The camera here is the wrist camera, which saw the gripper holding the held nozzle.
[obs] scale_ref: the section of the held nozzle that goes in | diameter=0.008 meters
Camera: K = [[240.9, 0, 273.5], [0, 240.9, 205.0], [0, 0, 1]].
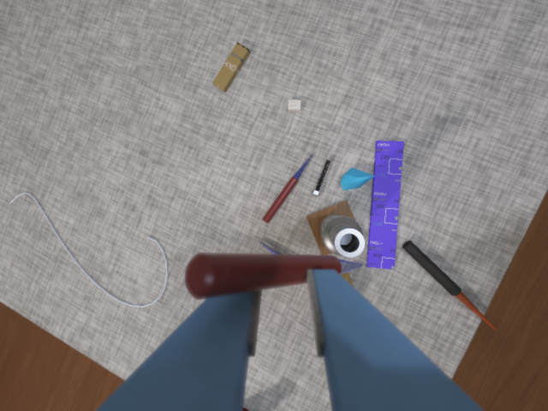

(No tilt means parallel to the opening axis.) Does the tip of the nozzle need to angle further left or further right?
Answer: Further left
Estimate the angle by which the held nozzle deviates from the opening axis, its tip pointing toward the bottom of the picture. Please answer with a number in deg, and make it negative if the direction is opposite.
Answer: +9.1
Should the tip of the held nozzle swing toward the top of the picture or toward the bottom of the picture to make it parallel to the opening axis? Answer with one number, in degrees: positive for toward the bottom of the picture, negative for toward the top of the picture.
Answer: -9.1
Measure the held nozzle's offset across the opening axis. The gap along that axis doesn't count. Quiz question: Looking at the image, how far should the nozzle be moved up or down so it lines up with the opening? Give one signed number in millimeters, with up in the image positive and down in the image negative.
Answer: +5.6 mm
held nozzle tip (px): (361, 265)
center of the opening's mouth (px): (349, 242)
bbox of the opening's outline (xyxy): [339, 233, 359, 252]
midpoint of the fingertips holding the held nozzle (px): (284, 275)
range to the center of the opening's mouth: 17.8 cm
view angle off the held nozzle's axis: 19.8°
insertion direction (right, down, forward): [0.16, 0.01, 0.99]
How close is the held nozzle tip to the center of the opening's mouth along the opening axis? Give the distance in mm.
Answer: Hard to tell when looking along the axis: probably 26 to 45 mm. A side view would help.
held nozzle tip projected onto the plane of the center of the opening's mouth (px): (349, 250)
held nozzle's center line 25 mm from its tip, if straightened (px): (372, 279)
